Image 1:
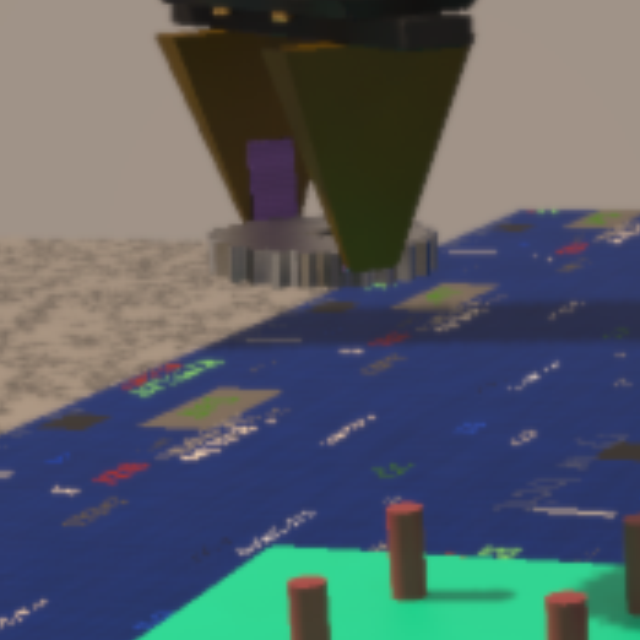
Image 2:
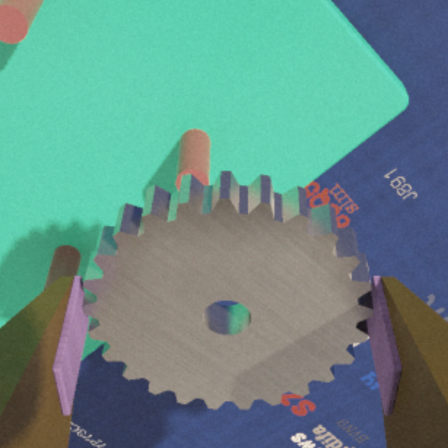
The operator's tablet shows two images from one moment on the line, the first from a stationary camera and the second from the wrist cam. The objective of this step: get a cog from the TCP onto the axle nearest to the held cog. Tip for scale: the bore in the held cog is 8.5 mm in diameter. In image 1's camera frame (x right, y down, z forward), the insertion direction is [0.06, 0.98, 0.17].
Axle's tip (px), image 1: (404, 507)
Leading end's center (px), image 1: (323, 267)
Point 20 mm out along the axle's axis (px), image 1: (398, 420)
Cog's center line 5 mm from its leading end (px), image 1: (323, 245)
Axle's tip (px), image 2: (192, 183)
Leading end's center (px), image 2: (228, 288)
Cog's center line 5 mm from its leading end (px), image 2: (227, 307)
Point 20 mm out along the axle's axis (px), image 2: (189, 231)
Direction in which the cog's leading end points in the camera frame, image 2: [0.03, -0.69, 0.72]
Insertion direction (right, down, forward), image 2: [0.00, -0.66, 0.75]
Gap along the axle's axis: 55 mm
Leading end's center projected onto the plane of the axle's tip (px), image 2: (228, 140)
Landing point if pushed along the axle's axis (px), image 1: (339, 507)

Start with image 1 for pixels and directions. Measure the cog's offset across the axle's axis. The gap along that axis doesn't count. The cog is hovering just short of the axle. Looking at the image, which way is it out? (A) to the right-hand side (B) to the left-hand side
B

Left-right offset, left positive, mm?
14 mm

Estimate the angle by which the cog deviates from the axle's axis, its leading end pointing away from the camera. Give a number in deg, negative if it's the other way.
1

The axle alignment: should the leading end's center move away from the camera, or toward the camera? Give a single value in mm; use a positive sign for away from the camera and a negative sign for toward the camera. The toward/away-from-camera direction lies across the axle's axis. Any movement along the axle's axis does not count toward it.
-3

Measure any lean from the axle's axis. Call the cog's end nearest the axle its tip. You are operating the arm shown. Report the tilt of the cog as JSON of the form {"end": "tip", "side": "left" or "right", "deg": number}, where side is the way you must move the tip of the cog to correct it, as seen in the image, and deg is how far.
{"end": "tip", "side": "right", "deg": 3}

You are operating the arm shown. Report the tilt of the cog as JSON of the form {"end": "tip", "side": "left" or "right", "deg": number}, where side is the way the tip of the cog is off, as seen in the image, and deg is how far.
{"end": "tip", "side": "left", "deg": 3}

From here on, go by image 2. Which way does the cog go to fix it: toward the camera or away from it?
Away from the camera, 12 mm.

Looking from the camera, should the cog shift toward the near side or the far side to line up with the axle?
Far side
